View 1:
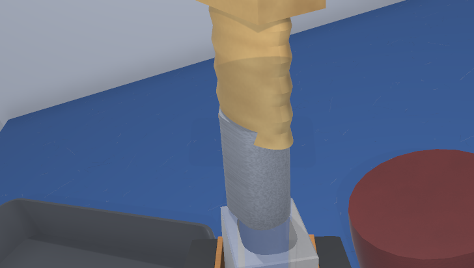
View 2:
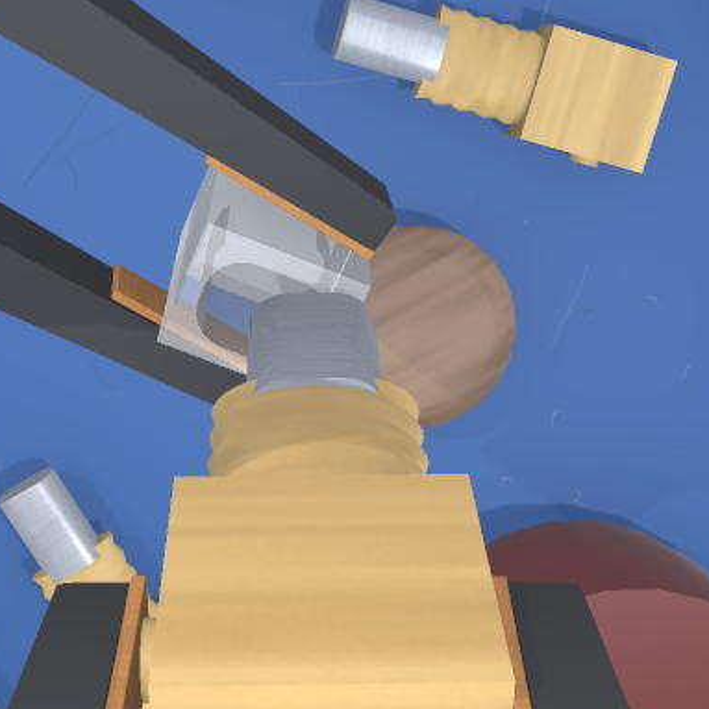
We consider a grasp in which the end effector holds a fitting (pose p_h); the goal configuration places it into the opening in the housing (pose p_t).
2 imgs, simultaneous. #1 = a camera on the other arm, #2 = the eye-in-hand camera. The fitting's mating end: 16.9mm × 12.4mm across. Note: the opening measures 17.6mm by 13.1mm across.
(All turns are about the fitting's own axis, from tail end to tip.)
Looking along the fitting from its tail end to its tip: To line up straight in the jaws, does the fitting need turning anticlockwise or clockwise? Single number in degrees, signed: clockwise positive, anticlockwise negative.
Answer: 0
